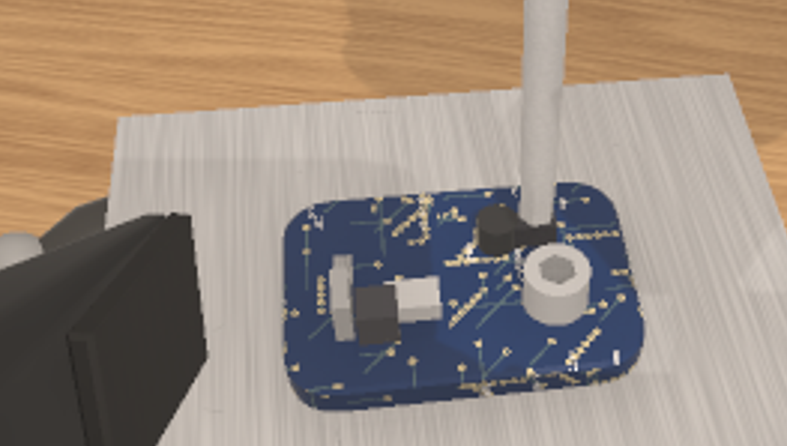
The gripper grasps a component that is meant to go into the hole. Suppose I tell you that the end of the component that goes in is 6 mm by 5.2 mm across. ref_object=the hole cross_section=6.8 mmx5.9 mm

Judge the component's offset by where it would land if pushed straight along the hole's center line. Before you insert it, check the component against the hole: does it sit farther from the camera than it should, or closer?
Farther

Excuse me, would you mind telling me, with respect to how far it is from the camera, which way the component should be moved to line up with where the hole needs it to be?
Nearer the camera

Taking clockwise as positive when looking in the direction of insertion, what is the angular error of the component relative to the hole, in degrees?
20°

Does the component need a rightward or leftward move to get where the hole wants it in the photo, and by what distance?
Rightward, 4.1 mm

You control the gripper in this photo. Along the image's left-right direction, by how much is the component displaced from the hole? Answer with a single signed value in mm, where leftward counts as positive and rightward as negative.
+4.1 mm

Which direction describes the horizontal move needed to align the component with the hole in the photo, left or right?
Right
